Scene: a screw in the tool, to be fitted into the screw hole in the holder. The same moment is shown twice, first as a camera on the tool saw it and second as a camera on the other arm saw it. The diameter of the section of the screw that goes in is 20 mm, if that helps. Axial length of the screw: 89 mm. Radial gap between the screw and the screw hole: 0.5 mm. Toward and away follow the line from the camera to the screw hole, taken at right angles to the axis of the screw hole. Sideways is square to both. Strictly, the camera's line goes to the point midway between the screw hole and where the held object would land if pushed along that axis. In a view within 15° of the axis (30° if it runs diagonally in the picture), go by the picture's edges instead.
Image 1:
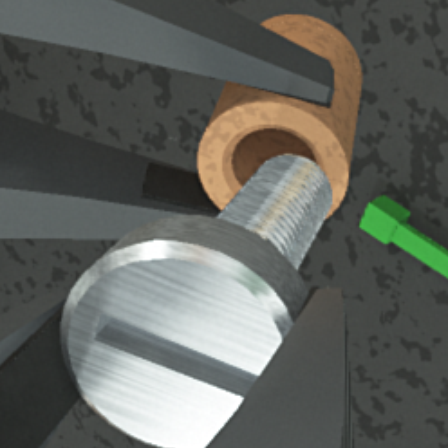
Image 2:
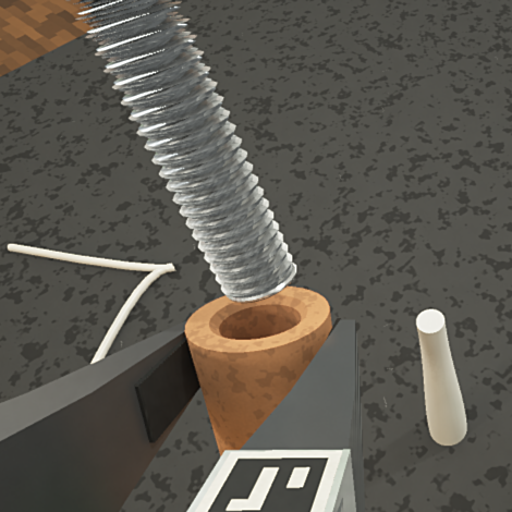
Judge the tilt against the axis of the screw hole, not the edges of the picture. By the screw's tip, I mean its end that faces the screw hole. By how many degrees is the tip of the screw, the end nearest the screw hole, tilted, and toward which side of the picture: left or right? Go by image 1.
8° to the right
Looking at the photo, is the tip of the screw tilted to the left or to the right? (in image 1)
To the right.
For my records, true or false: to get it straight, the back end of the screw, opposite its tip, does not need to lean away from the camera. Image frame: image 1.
False
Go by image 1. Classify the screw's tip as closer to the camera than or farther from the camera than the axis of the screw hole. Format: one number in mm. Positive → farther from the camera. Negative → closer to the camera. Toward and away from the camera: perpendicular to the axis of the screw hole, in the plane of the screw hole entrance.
0.5
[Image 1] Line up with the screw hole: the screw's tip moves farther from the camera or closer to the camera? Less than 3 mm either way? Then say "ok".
ok
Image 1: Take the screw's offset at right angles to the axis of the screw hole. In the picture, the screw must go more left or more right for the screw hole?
More left
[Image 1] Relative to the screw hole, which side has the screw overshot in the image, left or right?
Right
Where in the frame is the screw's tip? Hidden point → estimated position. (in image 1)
(293, 191)
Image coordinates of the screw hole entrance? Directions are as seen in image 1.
(273, 170)
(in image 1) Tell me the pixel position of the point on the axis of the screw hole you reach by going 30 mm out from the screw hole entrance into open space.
(256, 234)
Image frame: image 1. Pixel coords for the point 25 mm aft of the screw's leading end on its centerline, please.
(270, 225)
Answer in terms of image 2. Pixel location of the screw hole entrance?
(259, 315)
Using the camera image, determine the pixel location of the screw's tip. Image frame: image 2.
(262, 283)
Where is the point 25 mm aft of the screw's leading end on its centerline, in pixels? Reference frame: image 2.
(220, 197)
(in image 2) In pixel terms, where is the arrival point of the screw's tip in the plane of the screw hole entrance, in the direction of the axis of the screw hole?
(266, 305)
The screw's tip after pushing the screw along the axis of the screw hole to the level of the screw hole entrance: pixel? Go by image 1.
(296, 178)
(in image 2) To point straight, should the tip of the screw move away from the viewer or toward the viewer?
toward
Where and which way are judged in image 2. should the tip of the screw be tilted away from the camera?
no
